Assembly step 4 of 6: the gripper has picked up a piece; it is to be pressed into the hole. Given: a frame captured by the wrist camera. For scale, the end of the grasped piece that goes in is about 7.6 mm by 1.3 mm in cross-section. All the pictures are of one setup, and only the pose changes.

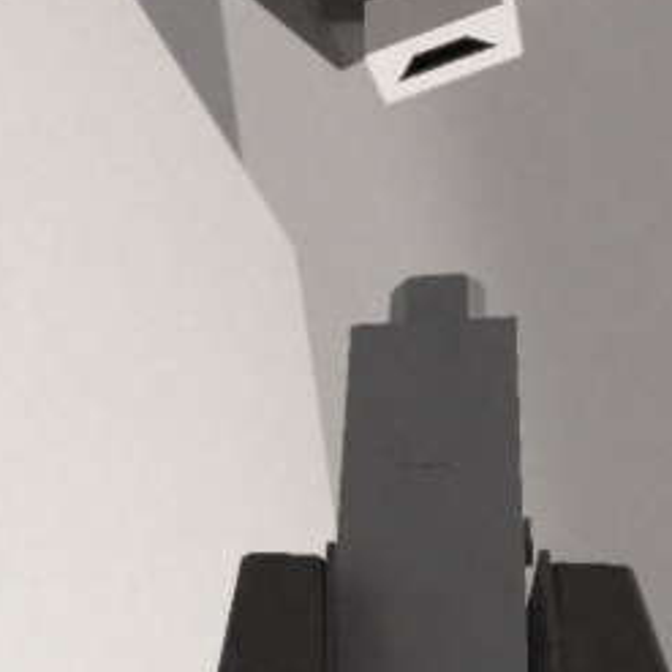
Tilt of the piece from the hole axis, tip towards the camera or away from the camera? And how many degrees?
2° towards
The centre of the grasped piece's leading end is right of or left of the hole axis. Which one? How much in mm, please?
2.1 mm left
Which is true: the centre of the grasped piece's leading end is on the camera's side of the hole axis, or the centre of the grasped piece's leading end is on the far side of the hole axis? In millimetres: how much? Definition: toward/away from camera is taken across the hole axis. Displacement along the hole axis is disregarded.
2.3 mm to the far side
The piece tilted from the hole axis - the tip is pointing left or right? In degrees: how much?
3° right
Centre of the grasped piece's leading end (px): (437,279)
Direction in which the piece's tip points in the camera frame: [0.07, -0.75, 0.66]

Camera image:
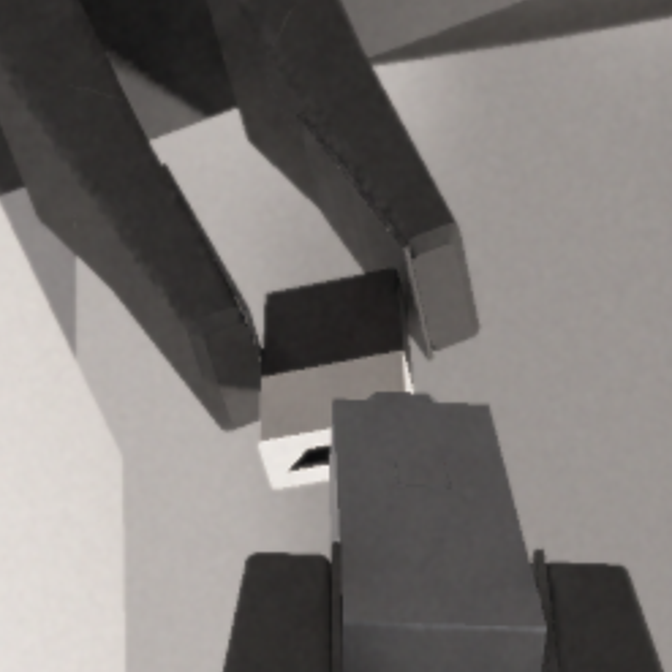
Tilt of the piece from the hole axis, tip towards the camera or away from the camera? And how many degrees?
12° away
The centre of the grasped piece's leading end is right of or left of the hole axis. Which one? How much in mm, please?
5.6 mm right
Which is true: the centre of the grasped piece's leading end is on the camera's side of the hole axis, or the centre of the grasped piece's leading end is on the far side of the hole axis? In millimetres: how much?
5.8 mm to the camera's side
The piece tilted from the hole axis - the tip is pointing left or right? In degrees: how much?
1° left
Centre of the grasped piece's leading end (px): (401,398)
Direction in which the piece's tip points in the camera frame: [0.01, -0.46, 0.89]

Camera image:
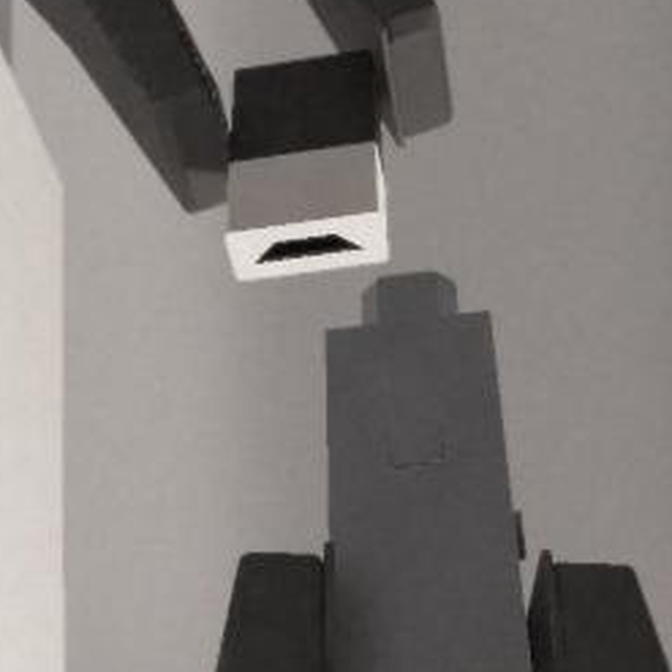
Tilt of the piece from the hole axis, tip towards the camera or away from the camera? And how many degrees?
0°
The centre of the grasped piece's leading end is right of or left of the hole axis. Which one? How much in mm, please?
8.2 mm right
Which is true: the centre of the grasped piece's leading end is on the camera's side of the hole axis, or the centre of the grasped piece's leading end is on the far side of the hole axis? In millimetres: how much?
4.4 mm to the camera's side
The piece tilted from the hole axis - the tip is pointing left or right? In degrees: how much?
0°
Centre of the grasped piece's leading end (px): (407,278)
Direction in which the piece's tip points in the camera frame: [0.01, -0.75, 0.66]

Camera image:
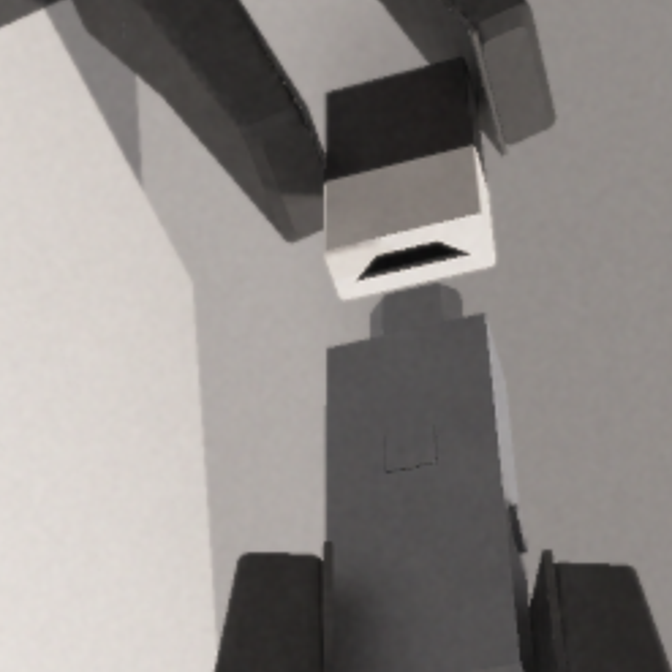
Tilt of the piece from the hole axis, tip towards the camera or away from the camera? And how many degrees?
0°
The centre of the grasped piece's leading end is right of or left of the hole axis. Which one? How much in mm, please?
0.1 mm right
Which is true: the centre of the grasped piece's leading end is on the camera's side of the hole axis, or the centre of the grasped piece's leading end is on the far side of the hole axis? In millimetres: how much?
0.1 mm to the far side
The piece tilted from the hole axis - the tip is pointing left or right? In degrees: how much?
0°
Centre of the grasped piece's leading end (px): (412,293)
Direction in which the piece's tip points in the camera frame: [0.02, -0.72, 0.69]

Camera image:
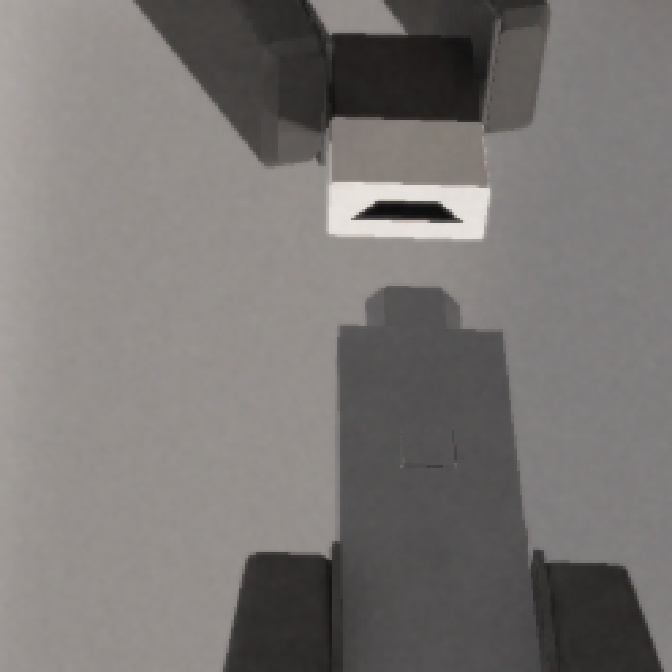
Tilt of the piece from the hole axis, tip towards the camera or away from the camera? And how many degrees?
0°
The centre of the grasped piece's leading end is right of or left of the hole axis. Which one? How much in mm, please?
0.0 mm
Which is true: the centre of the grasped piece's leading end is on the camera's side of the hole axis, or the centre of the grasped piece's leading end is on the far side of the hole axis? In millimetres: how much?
0.0 mm
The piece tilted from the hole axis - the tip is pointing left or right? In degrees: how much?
0°
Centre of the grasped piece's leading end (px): (412,291)
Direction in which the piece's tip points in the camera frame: [0.02, -0.72, 0.69]

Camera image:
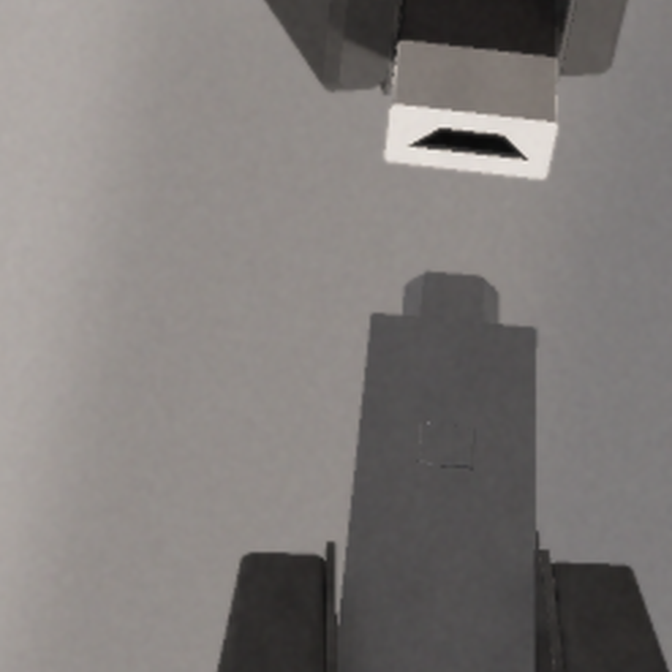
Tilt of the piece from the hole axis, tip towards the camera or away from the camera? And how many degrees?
3° towards
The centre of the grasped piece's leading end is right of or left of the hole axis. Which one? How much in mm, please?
0.8 mm left
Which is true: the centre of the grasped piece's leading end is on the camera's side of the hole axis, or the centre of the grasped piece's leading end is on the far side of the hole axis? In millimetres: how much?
6.2 mm to the far side
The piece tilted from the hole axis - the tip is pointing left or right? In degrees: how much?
0°
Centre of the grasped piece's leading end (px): (453,278)
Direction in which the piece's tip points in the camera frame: [0.11, -0.75, 0.65]

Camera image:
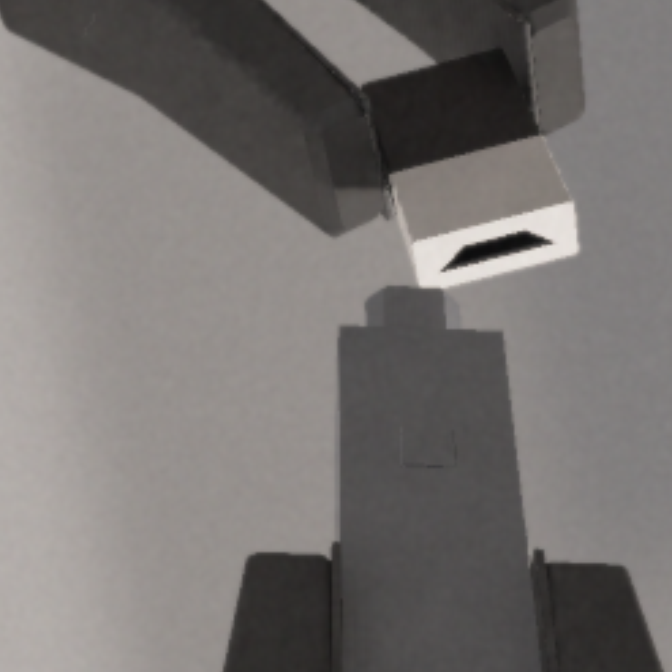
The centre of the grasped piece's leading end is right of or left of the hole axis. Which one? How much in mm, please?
7.5 mm left
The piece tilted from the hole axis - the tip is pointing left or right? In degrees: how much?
9° right
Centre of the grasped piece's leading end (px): (412,291)
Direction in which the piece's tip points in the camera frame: [0.02, -0.72, 0.69]

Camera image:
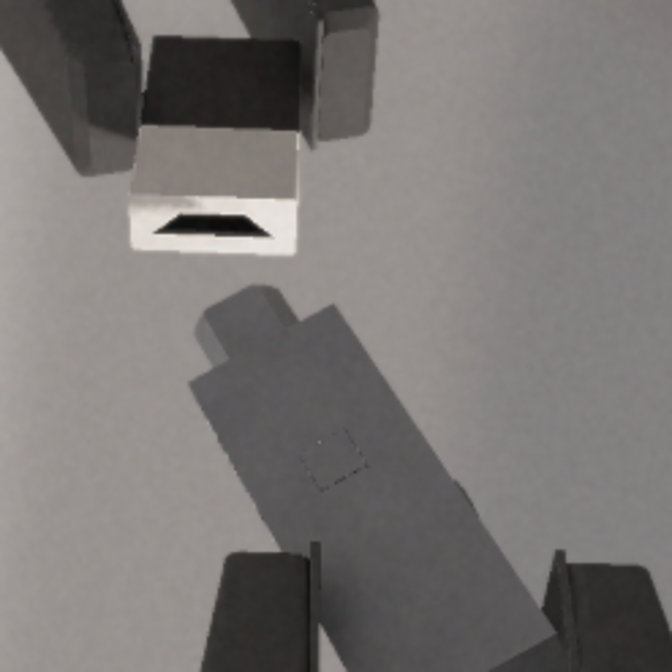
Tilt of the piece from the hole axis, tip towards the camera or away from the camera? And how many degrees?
0°
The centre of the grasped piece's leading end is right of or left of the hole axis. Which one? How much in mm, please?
1.8 mm right
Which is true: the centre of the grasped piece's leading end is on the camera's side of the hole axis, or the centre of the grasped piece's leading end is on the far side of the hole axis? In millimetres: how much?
2.3 mm to the far side
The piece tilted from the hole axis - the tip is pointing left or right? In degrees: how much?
25° left
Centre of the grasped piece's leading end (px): (230,301)
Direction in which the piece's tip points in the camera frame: [-0.40, -0.69, 0.60]
